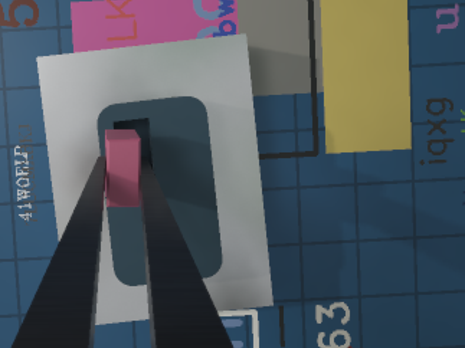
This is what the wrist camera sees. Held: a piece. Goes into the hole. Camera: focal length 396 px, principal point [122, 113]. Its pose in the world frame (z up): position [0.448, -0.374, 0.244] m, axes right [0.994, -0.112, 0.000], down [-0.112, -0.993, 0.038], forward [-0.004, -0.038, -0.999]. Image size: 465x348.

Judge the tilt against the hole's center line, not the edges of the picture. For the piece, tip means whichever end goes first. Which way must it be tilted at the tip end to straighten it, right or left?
right
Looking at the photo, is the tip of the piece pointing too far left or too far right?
It's pointing too far left.
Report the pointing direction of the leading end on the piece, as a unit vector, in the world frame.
[-0.05, 0.07, -1.00]
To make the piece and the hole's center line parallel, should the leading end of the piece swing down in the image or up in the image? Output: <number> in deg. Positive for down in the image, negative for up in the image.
3.9
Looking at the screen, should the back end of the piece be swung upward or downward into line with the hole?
upward
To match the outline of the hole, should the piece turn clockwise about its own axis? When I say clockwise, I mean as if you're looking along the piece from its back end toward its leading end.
no
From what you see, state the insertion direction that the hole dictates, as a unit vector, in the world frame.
[0.00, 0.00, -1.00]
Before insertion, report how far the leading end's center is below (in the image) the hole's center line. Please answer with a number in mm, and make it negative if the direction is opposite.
1.4
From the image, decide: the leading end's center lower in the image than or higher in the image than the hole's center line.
lower
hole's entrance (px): [134, 152]
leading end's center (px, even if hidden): [119, 158]
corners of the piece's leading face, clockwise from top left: [107, 131], [132, 130], [131, 185], [107, 185]
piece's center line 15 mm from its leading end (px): [121, 166]
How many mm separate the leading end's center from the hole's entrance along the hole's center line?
Unclear when looking along the axis: probably 4 to 24 mm. A side view would help.
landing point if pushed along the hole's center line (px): [119, 154]
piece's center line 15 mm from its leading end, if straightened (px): [119, 163]
